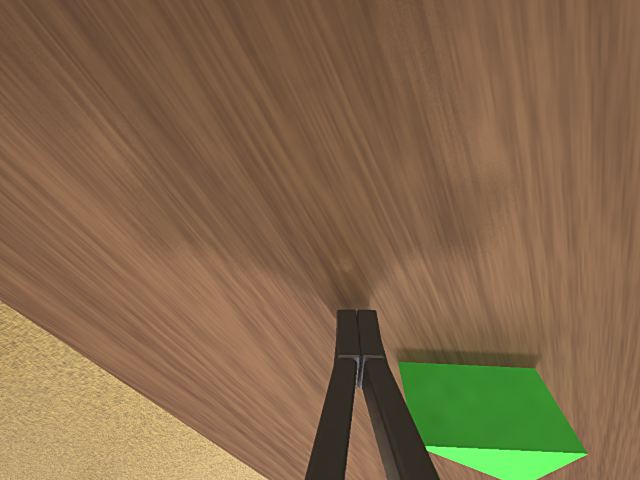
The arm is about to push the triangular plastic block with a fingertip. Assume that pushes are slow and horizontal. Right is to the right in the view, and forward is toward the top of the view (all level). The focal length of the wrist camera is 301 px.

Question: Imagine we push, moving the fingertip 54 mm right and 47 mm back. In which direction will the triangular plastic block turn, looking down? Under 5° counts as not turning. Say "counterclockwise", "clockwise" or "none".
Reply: counterclockwise

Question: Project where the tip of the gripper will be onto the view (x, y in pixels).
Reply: (470, 398)
